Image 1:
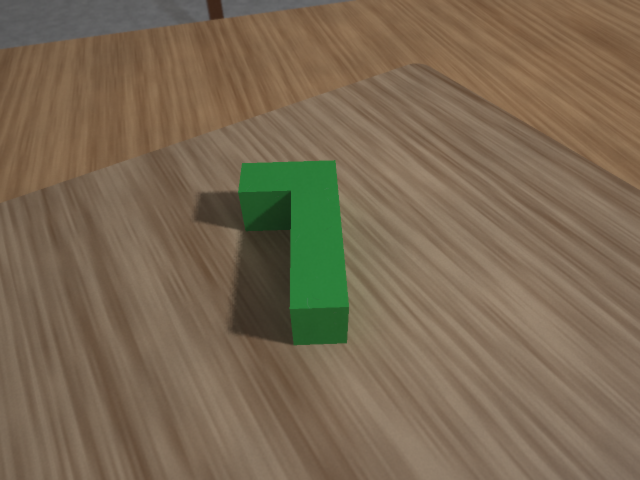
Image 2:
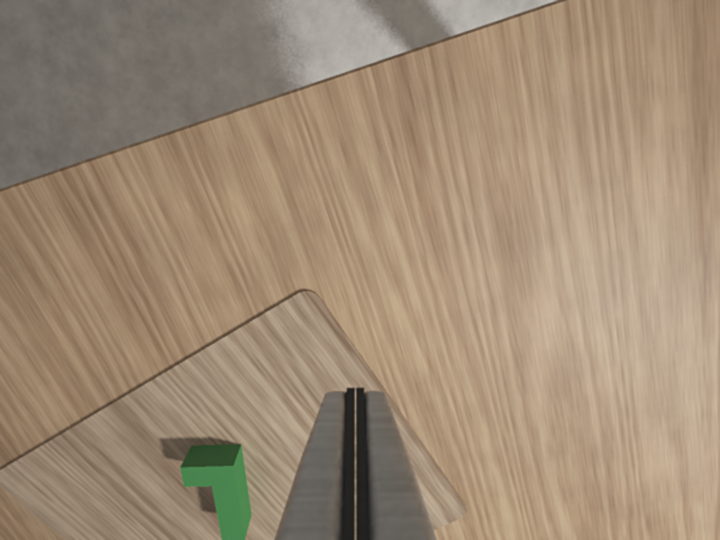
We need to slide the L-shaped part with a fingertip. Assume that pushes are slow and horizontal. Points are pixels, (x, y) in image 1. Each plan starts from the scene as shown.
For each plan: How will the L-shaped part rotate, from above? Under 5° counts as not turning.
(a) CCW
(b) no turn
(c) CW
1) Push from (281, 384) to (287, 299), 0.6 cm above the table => b
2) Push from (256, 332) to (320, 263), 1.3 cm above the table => a
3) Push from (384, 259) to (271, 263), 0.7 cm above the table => c
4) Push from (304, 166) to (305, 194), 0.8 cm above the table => b
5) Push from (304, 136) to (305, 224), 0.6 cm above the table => b
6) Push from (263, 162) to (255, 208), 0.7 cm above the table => a
